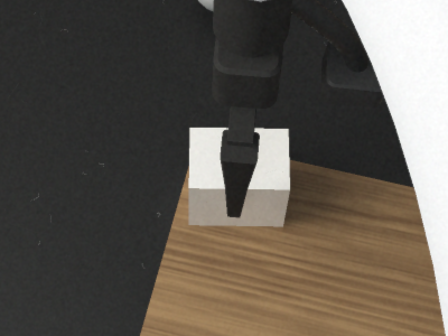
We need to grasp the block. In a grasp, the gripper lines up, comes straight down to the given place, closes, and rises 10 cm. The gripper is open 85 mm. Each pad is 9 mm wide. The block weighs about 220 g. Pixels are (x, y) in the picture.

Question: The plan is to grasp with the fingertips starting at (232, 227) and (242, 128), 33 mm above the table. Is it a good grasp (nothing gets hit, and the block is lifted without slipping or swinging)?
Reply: Yes.
